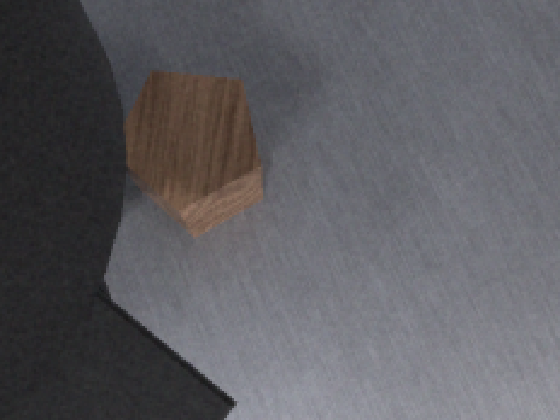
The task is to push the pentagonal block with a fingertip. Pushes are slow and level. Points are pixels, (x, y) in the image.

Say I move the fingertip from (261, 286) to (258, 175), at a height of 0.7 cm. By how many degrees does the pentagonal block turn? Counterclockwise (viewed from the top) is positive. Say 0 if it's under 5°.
22

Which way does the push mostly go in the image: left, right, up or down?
up
